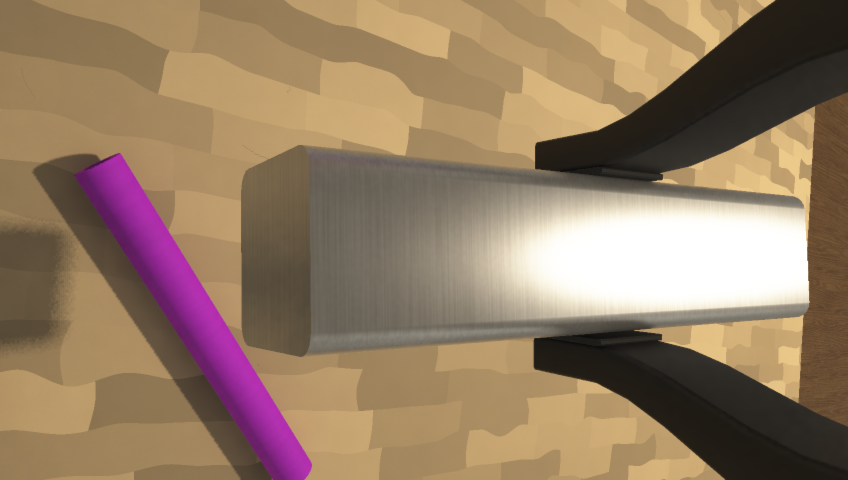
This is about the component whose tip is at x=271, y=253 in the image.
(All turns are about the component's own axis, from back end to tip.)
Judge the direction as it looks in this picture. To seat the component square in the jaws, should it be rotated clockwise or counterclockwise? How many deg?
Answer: 3.0° clockwise
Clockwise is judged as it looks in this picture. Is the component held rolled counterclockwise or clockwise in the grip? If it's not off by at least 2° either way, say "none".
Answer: Counterclockwise
